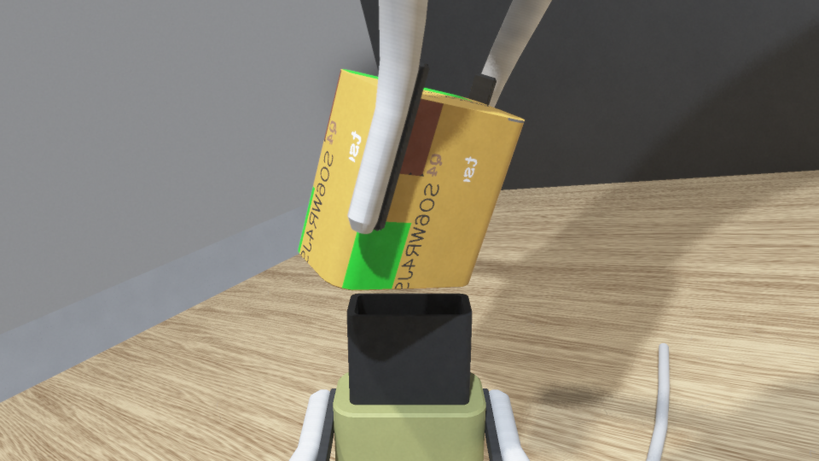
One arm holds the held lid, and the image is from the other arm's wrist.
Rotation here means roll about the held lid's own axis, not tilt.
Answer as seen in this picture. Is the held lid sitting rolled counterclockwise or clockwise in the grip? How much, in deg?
30 degrees clockwise
